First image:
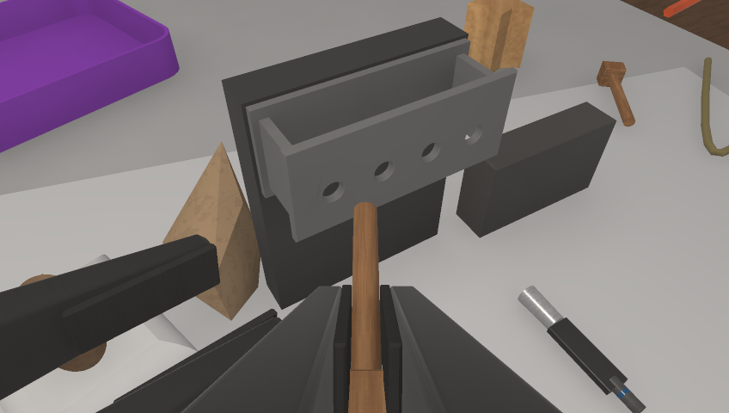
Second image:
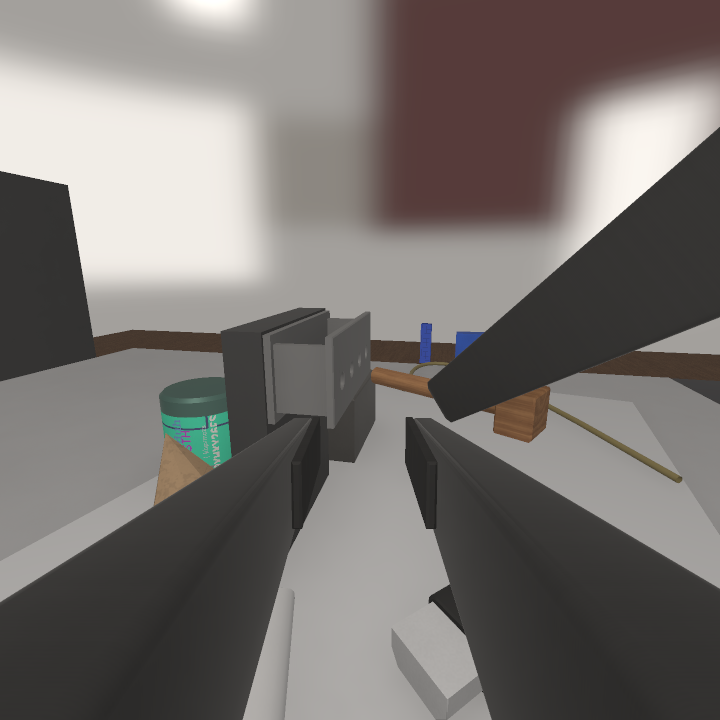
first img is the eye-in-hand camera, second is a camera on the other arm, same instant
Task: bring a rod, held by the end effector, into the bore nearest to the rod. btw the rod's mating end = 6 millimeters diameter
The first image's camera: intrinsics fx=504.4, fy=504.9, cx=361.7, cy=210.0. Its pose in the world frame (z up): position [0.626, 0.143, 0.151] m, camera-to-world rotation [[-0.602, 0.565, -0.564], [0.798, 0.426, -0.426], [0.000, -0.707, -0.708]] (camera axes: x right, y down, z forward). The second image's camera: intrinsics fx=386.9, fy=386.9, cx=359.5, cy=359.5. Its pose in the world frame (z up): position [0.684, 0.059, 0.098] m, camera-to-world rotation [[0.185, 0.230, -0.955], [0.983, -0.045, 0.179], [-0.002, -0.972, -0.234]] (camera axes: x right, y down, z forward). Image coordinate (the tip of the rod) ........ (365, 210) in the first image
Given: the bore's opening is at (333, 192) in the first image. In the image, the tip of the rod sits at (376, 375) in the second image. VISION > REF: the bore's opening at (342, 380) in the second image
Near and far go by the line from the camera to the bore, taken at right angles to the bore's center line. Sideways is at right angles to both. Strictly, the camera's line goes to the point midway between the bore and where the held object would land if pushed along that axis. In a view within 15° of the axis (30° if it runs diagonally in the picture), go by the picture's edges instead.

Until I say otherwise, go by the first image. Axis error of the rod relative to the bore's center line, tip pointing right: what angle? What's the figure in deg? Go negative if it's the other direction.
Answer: +28
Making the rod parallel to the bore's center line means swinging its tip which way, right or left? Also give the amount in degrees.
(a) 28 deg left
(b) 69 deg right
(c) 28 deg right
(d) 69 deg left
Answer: a
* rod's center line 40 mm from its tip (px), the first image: (366, 353)
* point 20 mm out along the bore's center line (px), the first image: (373, 239)
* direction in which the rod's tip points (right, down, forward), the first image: [0.00, -0.71, 0.71]
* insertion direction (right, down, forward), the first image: [-0.52, -0.60, 0.60]
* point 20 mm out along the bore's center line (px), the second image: (398, 383)
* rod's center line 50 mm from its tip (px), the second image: (516, 408)
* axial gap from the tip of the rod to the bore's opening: 12 mm
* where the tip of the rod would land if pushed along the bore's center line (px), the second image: (344, 373)
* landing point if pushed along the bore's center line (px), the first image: (342, 183)
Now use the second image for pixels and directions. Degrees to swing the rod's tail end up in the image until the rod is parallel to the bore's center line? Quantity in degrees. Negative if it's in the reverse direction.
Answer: +9
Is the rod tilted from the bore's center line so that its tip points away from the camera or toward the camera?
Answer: away
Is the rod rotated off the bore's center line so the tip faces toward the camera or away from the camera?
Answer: away
